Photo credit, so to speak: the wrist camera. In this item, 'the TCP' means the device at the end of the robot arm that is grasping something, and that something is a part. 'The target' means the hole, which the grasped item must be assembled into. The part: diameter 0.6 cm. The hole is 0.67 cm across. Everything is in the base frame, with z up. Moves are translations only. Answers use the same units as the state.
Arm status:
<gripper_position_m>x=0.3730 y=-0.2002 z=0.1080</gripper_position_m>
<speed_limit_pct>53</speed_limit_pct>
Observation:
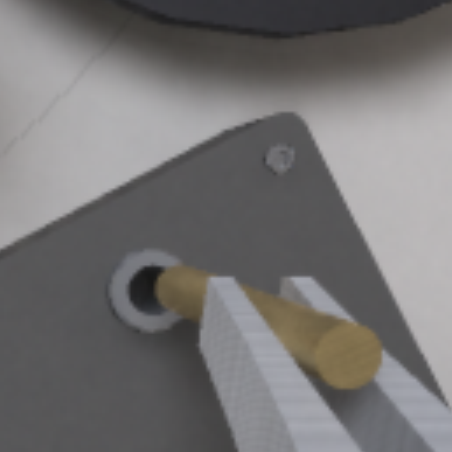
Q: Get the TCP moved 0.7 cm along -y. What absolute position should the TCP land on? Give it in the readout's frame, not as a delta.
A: x=0.3730 y=-0.2072 z=0.1080

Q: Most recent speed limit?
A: 53%
